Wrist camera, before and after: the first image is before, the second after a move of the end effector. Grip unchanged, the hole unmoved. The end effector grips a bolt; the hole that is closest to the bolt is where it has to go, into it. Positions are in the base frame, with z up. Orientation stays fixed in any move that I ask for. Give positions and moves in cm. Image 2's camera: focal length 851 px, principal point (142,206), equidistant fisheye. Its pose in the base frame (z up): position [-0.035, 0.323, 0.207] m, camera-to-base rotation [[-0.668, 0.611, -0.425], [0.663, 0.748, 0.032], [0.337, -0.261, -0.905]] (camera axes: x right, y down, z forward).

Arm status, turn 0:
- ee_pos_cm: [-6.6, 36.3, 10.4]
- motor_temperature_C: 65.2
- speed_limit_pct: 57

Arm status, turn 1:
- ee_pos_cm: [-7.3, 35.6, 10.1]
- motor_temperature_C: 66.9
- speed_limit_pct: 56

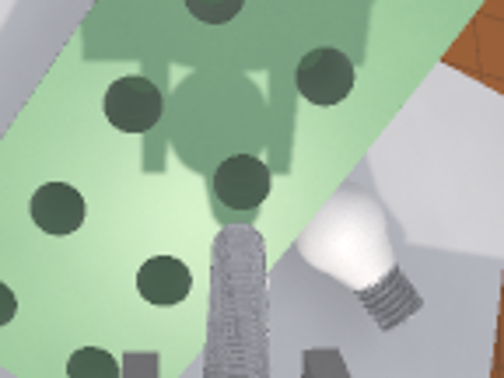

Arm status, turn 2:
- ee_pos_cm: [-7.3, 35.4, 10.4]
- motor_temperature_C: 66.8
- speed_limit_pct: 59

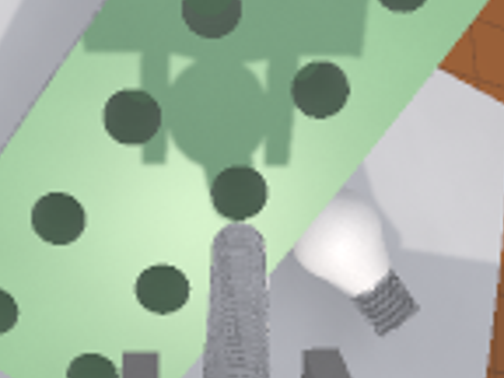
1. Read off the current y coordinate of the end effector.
35.4

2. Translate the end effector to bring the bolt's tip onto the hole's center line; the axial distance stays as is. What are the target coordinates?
[-7.6, 35.0, 10.7]

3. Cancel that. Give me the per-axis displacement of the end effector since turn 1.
[0.0, -0.2, 0.3]
